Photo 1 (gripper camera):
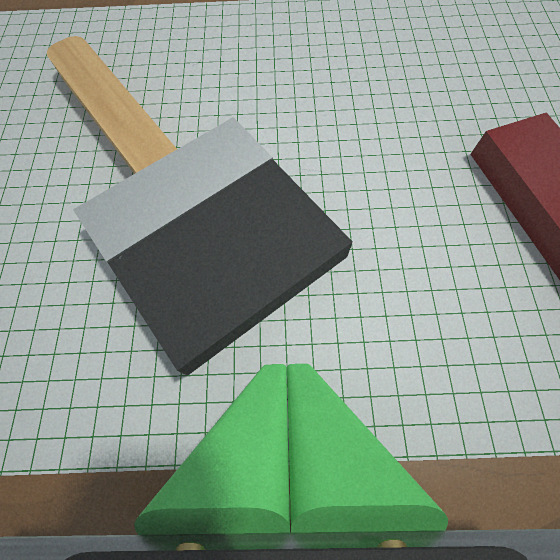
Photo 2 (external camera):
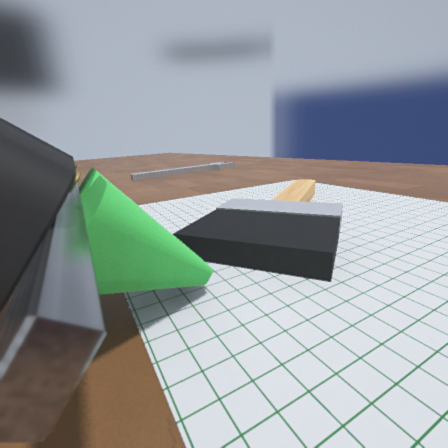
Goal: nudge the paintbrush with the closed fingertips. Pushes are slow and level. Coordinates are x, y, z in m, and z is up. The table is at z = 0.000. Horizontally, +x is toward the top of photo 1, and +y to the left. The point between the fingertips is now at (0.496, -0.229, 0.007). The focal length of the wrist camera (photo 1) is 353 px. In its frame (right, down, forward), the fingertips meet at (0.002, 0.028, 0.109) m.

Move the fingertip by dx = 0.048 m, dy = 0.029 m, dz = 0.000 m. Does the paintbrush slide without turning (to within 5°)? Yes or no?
Yes
